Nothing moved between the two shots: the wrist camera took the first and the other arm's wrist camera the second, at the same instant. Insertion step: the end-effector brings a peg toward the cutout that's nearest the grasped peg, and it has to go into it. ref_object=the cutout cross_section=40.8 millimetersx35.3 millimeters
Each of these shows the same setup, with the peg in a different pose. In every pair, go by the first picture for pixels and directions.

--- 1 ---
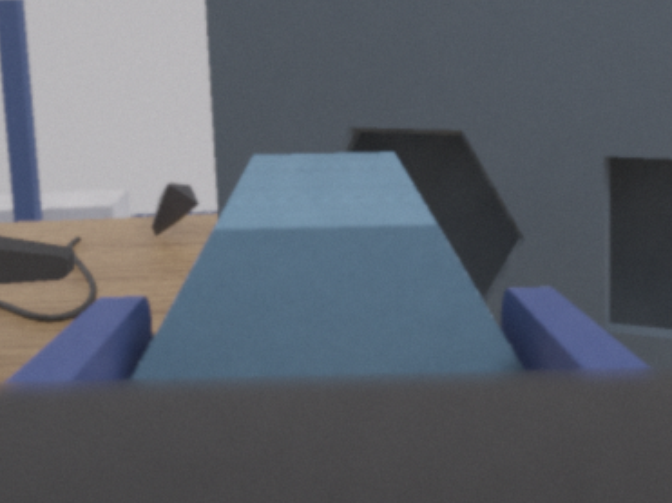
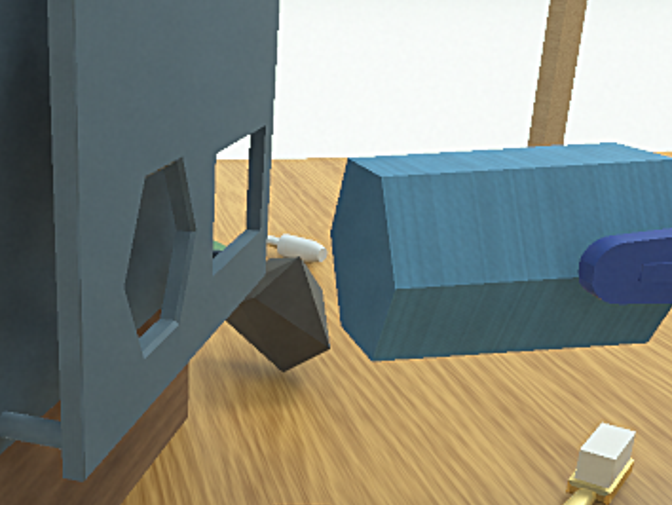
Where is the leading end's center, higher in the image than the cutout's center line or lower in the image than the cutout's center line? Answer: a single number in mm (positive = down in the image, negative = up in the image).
-3
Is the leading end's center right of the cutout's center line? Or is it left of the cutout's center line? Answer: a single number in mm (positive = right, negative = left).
2

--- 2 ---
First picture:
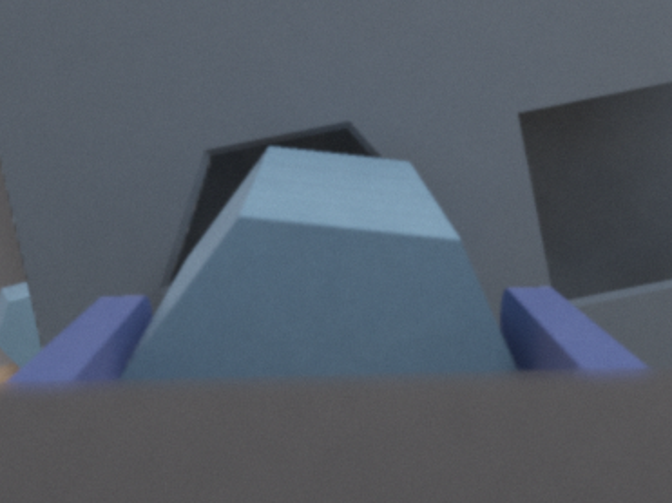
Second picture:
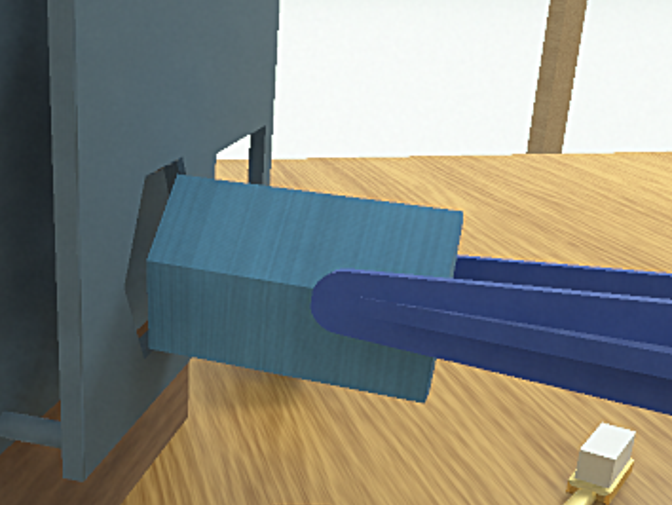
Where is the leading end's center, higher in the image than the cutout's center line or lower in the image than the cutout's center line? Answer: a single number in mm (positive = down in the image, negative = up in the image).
2
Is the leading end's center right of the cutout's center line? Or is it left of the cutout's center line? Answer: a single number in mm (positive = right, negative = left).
3

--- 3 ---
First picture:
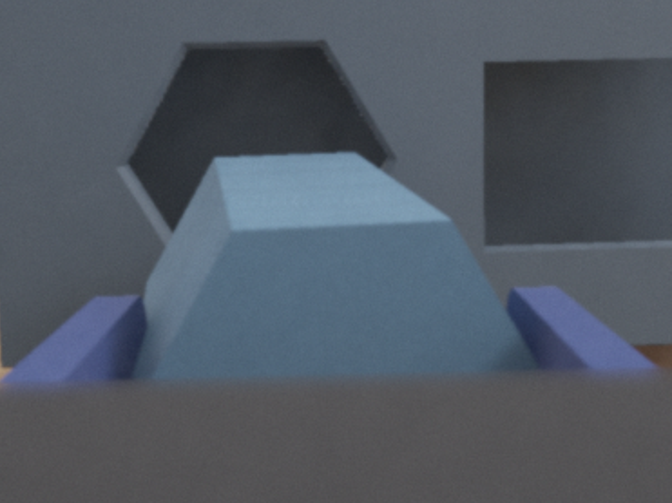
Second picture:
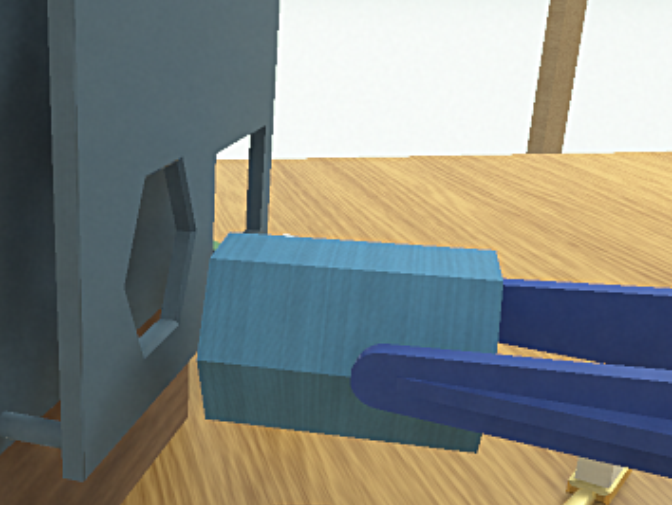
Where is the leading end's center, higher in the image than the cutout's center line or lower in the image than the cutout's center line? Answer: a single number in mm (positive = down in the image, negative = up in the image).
15
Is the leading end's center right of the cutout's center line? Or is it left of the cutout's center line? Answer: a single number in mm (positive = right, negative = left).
5

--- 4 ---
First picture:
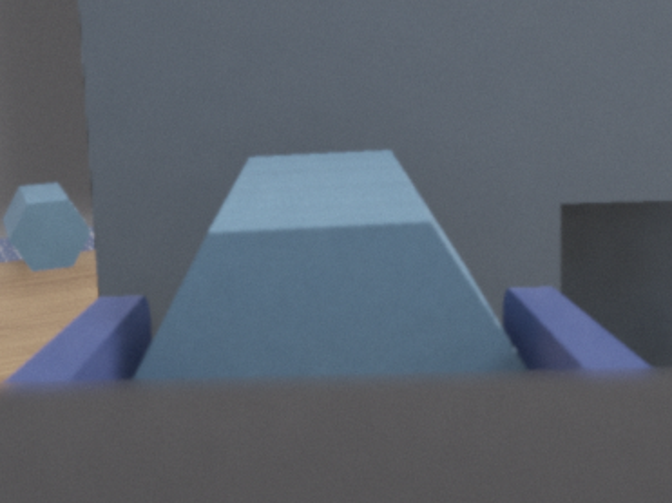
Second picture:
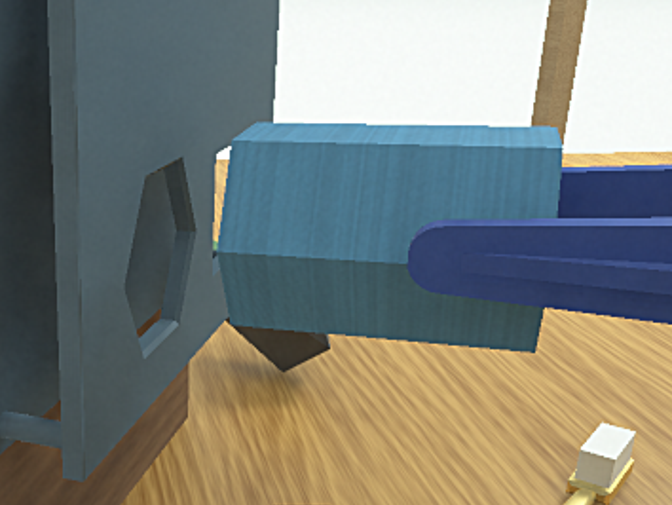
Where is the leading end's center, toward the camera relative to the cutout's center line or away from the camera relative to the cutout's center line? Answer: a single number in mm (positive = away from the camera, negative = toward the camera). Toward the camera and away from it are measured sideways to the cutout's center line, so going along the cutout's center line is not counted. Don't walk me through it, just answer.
-9
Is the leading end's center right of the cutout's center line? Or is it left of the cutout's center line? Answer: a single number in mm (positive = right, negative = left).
-3
